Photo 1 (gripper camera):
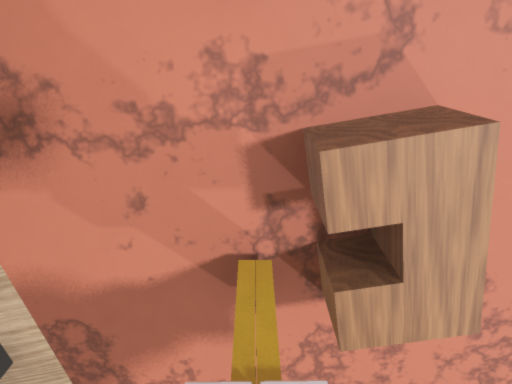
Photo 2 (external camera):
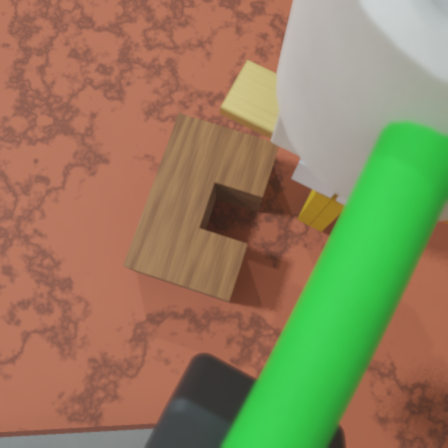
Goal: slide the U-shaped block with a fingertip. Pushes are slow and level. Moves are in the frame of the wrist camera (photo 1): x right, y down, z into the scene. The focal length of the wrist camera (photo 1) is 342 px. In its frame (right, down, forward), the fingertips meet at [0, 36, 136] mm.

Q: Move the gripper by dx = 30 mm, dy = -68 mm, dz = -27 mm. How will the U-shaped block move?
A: It slides, and turns clockwise by about 25° (seen from above).
